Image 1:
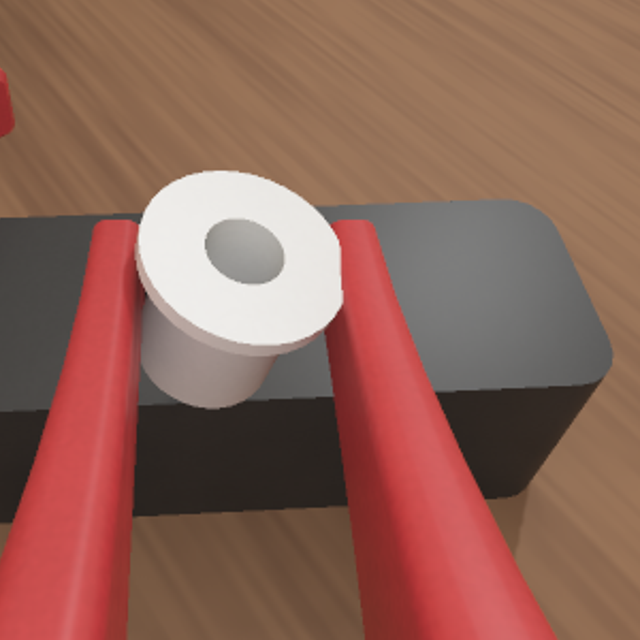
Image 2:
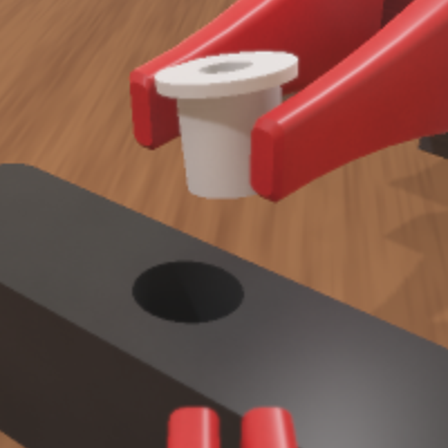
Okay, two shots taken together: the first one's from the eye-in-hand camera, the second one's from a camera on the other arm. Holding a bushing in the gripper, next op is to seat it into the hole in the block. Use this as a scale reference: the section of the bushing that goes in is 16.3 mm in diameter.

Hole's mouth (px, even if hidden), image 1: (184, 311)
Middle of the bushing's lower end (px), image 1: (203, 343)
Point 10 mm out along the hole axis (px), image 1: (184, 268)
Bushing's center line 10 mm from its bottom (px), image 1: (224, 295)
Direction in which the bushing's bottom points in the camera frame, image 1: [-0.22, 0.67, 0.70]
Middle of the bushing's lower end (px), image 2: (237, 181)
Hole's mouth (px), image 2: (188, 290)
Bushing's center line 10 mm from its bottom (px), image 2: (231, 120)
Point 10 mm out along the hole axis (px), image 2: (190, 237)
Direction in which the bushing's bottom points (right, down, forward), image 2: [0.13, 0.86, 0.49]
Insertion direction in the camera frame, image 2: [-0.04, 0.78, 0.62]
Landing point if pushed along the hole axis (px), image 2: (231, 253)
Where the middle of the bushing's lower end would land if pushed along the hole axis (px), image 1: (202, 401)
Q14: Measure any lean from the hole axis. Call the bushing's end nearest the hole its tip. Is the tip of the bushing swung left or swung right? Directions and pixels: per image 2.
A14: It's swung right.
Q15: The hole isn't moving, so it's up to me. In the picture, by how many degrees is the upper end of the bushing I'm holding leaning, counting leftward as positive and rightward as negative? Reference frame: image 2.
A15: 10°
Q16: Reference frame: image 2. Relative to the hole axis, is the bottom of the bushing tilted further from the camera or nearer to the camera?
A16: Nearer
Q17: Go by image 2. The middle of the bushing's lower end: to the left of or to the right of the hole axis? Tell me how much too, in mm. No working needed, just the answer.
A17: 7 mm right
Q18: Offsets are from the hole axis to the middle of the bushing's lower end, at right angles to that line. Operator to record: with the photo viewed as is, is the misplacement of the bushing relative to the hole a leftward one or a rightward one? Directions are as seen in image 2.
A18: Rightward
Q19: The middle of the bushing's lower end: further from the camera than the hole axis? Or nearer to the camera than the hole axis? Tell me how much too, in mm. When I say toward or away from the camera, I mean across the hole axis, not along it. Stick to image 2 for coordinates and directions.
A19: 12 mm further
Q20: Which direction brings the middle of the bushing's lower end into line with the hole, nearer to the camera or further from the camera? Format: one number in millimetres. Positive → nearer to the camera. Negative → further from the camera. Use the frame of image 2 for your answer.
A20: +12
